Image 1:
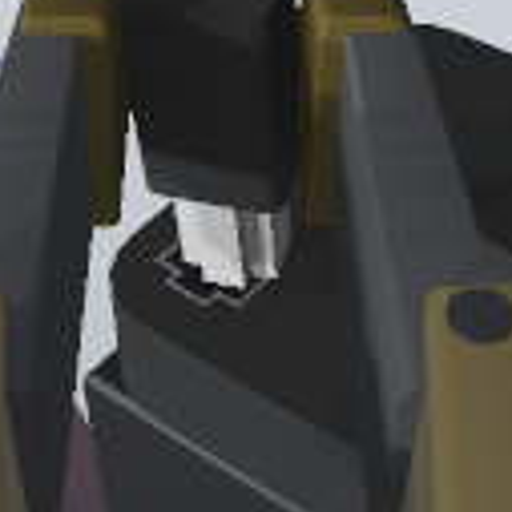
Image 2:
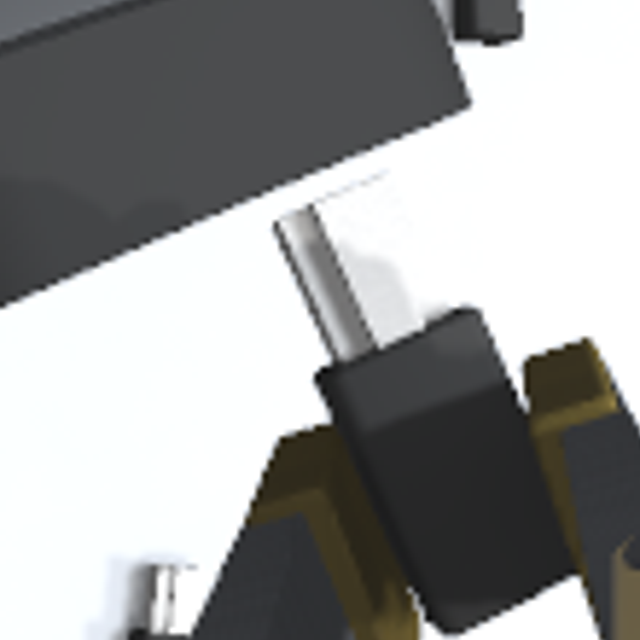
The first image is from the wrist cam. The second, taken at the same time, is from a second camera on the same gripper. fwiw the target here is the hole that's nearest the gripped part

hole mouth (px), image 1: (217, 264)
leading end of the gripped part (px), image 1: (238, 251)
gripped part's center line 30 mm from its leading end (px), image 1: (214, 71)
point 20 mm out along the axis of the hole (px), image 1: (212, 143)
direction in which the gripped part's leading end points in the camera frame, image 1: [0.09, 0.77, 0.64]
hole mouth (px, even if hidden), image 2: (342, 155)
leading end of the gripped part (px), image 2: (328, 197)
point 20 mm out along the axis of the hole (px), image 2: (415, 345)
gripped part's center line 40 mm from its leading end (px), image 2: (495, 567)
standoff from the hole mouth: 3.3 mm
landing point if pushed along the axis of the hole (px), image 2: (315, 165)
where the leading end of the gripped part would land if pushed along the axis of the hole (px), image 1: (238, 269)
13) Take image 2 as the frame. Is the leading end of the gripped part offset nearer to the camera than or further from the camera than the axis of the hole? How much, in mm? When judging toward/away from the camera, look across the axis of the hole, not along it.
nearer, 0.7 mm
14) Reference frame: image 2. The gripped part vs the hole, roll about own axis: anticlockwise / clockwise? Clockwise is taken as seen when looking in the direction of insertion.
anticlockwise
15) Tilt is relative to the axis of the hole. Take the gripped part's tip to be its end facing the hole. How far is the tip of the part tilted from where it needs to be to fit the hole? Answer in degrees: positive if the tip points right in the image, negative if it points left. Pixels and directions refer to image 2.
-3.1°
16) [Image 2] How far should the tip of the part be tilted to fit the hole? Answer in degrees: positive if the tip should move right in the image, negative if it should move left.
+3.1°
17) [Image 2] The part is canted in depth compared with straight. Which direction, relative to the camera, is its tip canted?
Away from the camera
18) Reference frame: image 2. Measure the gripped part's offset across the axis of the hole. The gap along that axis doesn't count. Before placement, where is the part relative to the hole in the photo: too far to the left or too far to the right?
It's too far to the left.
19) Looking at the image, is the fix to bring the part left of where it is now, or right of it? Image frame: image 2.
The fix is to bring it right.
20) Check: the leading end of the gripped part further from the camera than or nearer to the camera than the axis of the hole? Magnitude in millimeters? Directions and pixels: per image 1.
nearer, 1.0 mm
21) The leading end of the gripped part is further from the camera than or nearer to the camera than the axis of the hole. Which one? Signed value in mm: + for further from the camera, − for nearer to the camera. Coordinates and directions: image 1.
-1.0
